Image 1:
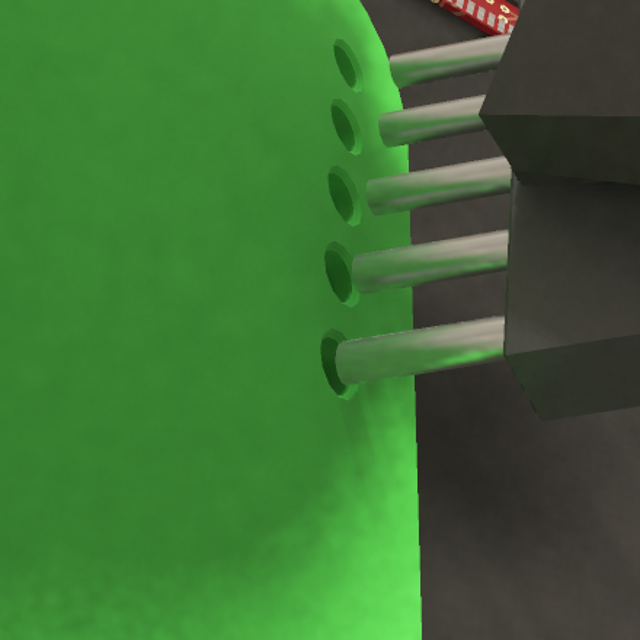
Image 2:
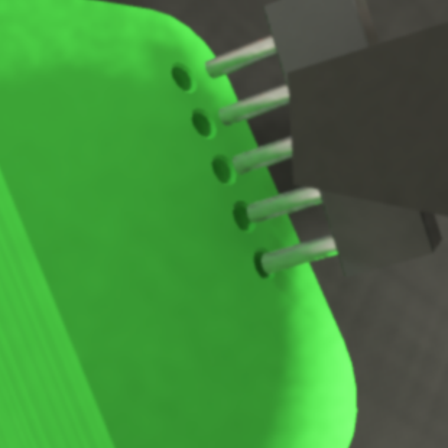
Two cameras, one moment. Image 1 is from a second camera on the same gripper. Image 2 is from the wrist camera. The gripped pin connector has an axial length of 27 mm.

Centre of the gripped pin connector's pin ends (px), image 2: [238, 165]
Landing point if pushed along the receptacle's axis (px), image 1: [352, 205]
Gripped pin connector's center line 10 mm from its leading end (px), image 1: [489, 177]
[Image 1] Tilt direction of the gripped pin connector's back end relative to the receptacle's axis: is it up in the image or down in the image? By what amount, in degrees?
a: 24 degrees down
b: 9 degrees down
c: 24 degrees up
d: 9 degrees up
b
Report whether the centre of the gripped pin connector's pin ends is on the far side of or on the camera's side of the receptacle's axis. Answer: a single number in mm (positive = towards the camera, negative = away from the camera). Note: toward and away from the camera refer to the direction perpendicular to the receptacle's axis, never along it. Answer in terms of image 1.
-0.6
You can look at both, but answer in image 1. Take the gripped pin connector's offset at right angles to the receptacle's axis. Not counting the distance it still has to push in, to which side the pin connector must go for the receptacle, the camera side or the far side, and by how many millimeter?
To the camera side, 0.6 mm.
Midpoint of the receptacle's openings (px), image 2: [224, 169]
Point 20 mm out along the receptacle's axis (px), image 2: [328, 117]
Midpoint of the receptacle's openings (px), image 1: [345, 195]
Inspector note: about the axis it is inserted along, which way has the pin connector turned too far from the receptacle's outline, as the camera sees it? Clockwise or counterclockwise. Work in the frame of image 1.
clockwise
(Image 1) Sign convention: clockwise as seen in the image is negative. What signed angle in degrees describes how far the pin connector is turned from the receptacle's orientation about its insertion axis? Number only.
-4
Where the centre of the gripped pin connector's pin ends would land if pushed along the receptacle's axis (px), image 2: [228, 169]
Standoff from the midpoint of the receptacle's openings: 2.0 mm
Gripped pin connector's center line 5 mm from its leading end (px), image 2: [266, 155]
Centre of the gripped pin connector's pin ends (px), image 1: [373, 197]
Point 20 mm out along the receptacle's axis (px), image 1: [569, 117]
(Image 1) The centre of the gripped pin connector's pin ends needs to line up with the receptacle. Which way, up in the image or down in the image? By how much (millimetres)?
Up, 0.9 mm
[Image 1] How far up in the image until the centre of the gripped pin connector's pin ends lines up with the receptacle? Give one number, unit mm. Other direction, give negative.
0.9
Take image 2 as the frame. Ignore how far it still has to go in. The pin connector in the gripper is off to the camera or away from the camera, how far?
Away from the camera, 1.1 mm.
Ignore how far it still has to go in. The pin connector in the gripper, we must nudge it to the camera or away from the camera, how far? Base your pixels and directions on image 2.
To the camera, 1.1 mm.
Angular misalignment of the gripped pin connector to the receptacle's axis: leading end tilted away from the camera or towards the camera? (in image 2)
Towards
